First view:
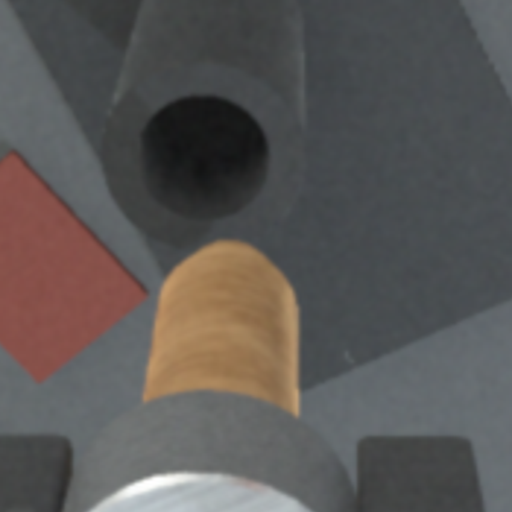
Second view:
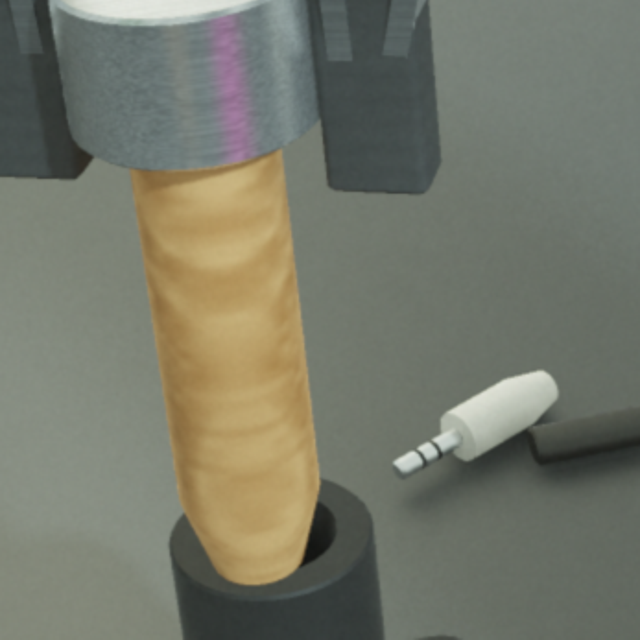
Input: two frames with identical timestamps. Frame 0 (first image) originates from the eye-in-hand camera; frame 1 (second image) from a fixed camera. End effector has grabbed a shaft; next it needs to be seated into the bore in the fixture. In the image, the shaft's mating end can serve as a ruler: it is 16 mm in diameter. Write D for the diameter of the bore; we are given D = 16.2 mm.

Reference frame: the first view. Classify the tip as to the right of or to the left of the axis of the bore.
Right
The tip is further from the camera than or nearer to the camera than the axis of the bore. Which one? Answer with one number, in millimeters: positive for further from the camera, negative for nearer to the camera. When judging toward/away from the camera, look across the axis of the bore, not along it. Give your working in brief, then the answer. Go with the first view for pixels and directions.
The first view: tip at (229, 280), bore at (203, 158)
The second view: tip at (258, 556), bore at (270, 532)
Let g be the gap along the axis, d the offset away from the first view's camera, and s the offset to the right in the first view
s ≈ 4.6 mm
In the first view it looks 14.2 mm out along the axis: 0.33 g + 0.94 d - 0.03 s = 14.2
In the second view it looks -2.5 mm out along the axis: 0.8 g - 0.53 d - 0.27 s = -2.5
Solving: g = 6.9 mm, d = 12.8 mm
Answer: 12.8
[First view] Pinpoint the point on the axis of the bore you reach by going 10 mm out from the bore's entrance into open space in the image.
(199, 186)
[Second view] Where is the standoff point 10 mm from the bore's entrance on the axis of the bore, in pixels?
(262, 464)
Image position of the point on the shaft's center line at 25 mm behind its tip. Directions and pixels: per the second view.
(233, 372)
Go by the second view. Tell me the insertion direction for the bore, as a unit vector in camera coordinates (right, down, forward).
[0.11, 0.89, 0.45]
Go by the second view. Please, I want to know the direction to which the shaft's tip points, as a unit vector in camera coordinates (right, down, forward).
[0.11, 0.89, 0.45]
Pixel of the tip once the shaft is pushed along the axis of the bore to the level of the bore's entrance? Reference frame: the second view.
(264, 603)
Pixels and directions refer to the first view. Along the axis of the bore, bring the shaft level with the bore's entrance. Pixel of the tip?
(231, 259)
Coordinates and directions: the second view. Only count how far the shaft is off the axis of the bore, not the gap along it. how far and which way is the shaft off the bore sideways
1.8 mm left
